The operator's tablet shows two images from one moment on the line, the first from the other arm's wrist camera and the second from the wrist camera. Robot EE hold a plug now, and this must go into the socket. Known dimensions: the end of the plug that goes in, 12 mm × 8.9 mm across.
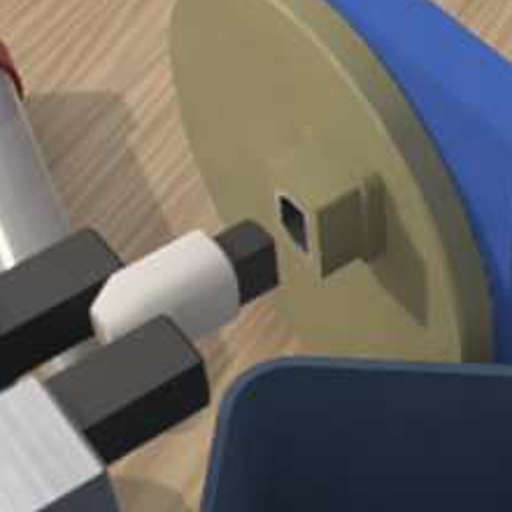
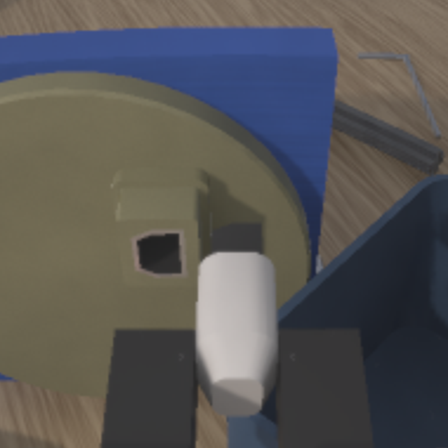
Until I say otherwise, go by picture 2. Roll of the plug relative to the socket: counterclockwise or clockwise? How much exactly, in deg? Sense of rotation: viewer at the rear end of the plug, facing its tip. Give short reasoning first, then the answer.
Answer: Across its tip, its midline runs from [212, 246] to [260, 246]
Matched to the socket, that would run from [212, 246] to [260, 246]
So it's rolled about 0°
Answer: 0°

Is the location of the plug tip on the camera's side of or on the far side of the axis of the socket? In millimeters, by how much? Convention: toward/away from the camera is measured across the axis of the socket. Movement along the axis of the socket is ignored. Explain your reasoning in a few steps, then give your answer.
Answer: Picture 2: tip at [236, 246], socket at [159, 254]
Picture 1: tip at [264, 247], socket at [293, 222]
Let g be the gap along the axis, d the offset away from picture 2's camera, and s the offset to the right in picture 2
s ≈ 15.2 mm
In picture 2 it looks -2.8 mm out along the axis: 0.71 g + 0.7 d - 0.05 s = -2.8
In picture 1 it looks 6.8 mm out along the axis: 0.94 g + 0.29 d - 0.2 s = 6.8
Solving: g = 16.5 mm, d = -19.7 mm
Answer: Camera's side, 19.7 mm
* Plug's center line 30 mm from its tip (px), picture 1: [120, 328]
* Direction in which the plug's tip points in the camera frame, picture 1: [0.81, -0.46, 0.36]
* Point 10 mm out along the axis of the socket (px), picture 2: [156, 288]
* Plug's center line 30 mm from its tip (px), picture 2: [237, 381]
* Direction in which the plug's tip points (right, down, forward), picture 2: [0.00, -0.76, 0.65]
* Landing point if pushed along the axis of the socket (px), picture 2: [236, 188]
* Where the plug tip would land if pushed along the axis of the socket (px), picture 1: [338, 206]

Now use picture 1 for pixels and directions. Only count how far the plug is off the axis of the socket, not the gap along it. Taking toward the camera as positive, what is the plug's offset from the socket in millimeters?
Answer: 24.9 mm

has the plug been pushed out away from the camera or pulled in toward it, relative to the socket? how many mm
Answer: pulled in toward the camera, 24.9 mm
